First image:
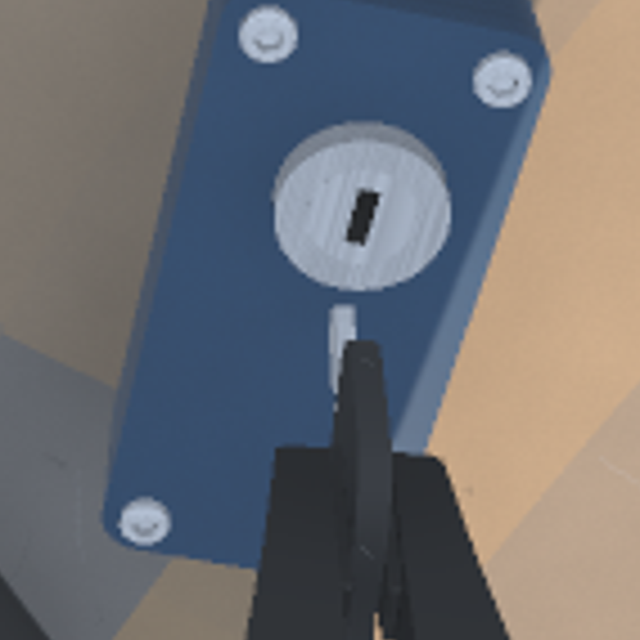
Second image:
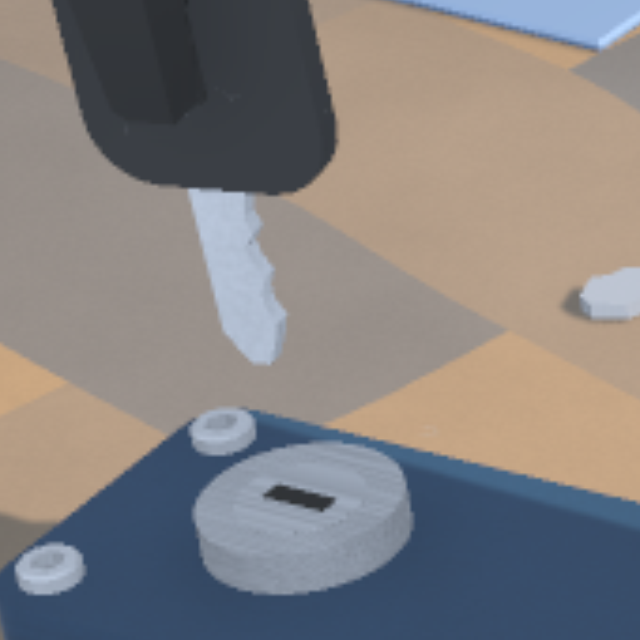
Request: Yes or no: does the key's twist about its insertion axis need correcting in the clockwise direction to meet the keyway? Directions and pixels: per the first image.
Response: Yes
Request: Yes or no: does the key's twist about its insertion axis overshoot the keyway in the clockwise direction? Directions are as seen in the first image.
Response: No
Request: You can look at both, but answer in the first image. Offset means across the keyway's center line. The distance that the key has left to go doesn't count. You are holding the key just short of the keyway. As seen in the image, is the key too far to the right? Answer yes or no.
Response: No
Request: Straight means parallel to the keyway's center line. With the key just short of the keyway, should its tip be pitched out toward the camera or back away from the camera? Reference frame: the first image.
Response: Out toward the camera
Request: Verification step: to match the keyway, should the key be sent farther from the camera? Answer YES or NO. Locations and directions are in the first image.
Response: NO
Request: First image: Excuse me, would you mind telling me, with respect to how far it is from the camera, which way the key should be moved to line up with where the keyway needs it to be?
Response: Nearer the camera
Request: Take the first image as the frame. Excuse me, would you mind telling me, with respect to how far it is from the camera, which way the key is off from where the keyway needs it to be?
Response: Too far from the camera
